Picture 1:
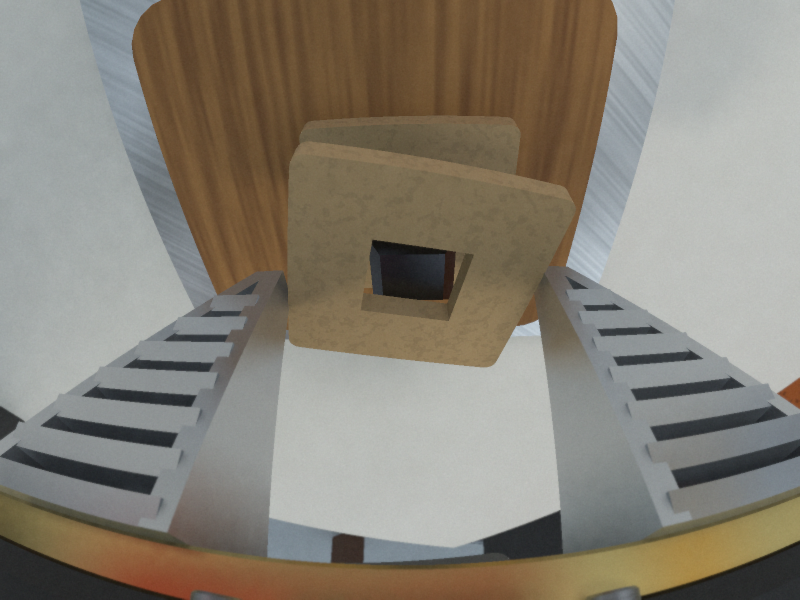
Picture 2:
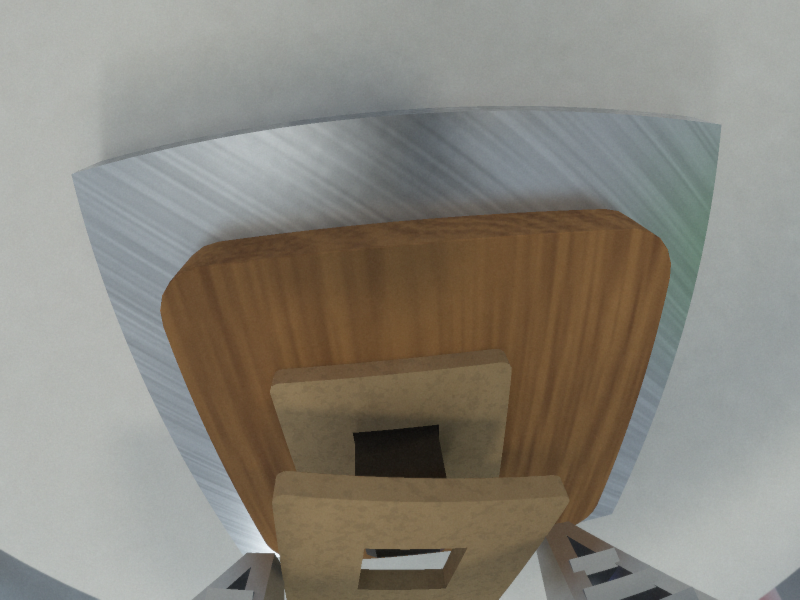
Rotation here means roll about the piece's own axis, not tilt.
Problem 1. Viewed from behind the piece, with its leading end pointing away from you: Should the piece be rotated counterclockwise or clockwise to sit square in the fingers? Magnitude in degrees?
Counterclockwise, 11.8 deg
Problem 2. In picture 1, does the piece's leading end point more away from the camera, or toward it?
Away
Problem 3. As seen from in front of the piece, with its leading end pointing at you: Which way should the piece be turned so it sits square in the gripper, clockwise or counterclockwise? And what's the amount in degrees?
Clockwise, 11.8 deg
